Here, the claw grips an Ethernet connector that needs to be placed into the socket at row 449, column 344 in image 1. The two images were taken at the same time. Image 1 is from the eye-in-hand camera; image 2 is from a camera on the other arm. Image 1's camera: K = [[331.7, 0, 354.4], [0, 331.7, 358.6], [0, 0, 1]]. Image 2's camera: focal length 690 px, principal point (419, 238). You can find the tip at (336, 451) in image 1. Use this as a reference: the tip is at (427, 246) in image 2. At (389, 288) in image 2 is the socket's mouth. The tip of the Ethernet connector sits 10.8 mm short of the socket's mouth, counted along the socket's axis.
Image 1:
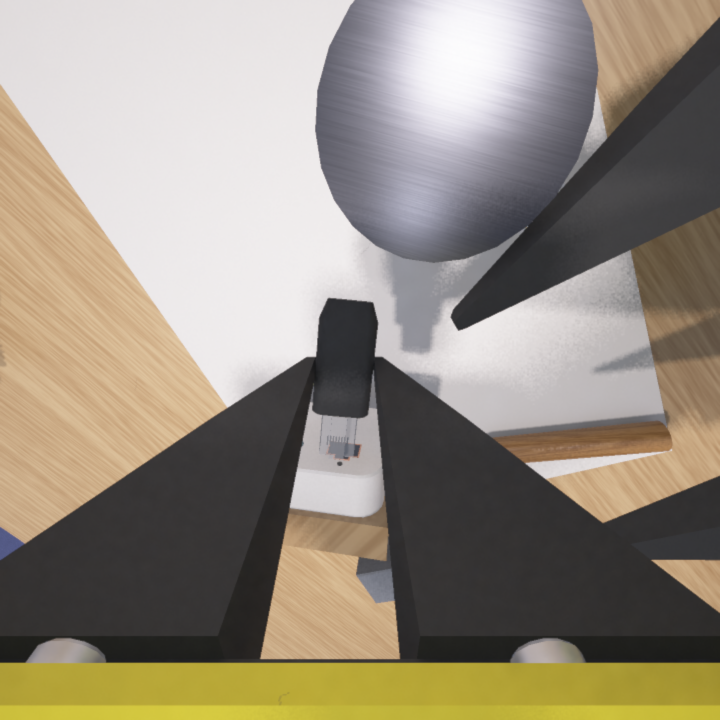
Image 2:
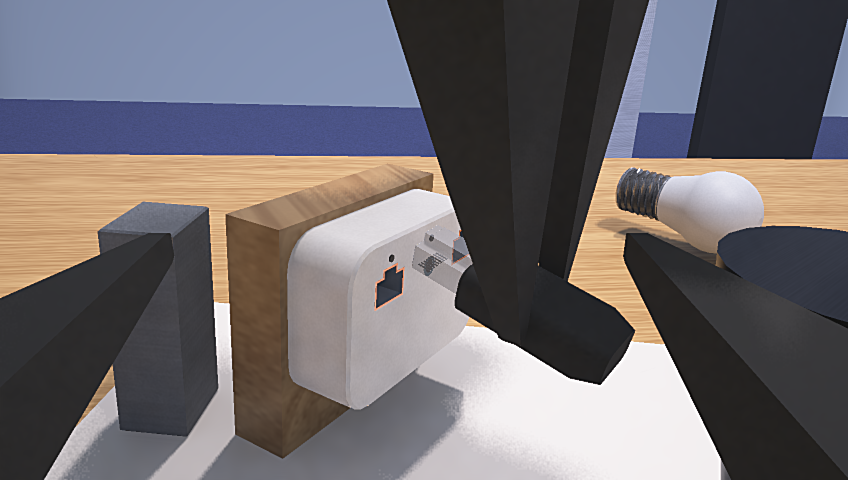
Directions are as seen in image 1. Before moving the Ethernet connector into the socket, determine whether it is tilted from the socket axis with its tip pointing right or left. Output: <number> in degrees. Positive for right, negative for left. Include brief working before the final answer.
Tip at (336, 451)
50 mm back along its center line: (350, 304)
If it were straight, that would be at (332, 309)
The difference has a component of 18.2 px right
At about 3.38 px/mm, that's 18.2 / 3.38 = 5.4 mm
Its back end leans asin(5.4 / 50) = 6° that way, so its tip points left
Final answer: -6

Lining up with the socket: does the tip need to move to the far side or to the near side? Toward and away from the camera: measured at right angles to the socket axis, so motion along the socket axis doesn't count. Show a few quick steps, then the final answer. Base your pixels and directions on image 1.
Image 1: tip at (336, 451), socket at (344, 449)
Image 2: tip at (427, 246), socket at (389, 288)
Let g be the gap along the axis, d the offset away from image 1's camera, and s the offset to the right in image 1
s ≈ -2.8 mm
In image 1 it looks -0.7 mm out along the axis: 0.77 g + 0.64 d + 0.01 s = -0.7
In image 2 it looks -12.5 mm across the axis (down is positive): 0.75 d + 0.66 s = -12.5
Solving: g = 10.9 mm, d = -14.2 mm
Final answer: Far side

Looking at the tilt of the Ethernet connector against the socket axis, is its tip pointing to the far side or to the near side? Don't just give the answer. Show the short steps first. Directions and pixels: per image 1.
If it were straight, the Ethernet connector would be seen about 50° from end-on
It's seen about 62° from end-on
Its back end leans 62 - 50 = 12° to the far side, so its tip points to the near side
Final answer: Near side

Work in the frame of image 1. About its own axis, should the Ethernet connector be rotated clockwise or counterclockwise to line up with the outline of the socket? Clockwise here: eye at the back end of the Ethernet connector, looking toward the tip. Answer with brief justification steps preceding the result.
Across its tip, its midline runs from (319, 450) to (353, 452)
Matched to the socket, that would run from (320, 448) to (353, 454)
So it's rolled about 9° counterclockwise
Final answer: Clockwise

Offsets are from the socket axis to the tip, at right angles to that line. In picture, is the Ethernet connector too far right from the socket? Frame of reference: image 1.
No
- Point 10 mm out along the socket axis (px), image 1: (343, 428)
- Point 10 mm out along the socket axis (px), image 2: (422, 298)
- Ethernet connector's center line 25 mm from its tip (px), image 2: (513, 296)
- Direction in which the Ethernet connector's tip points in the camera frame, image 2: [-0.78, -0.45, 0.45]
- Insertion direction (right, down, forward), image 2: [-0.84, -0.23, 0.49]
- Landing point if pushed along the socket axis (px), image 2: (391, 236)
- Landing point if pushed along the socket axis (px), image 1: (337, 475)

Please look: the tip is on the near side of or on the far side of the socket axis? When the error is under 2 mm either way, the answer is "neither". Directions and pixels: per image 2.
Near side

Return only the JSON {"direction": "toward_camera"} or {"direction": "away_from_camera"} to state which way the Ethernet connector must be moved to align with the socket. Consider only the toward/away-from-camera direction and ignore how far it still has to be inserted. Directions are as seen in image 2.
{"direction": "away_from_camera"}

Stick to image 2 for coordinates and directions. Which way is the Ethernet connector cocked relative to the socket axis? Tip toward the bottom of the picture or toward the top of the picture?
Up
